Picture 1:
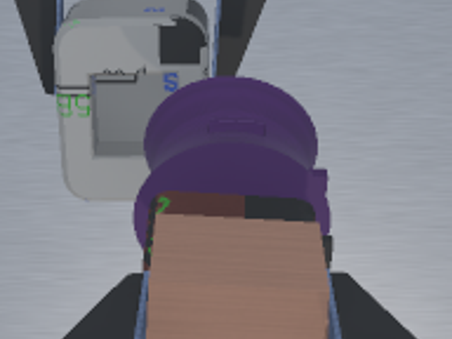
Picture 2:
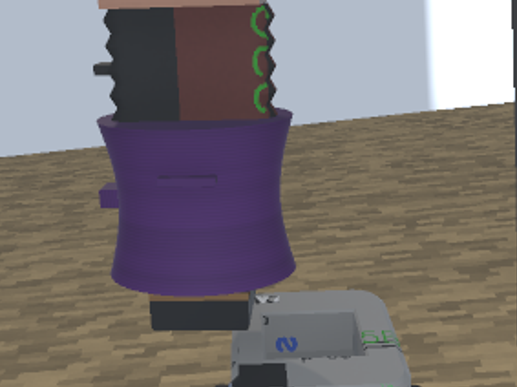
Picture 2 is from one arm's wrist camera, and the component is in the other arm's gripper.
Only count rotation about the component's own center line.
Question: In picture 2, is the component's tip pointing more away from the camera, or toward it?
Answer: Away
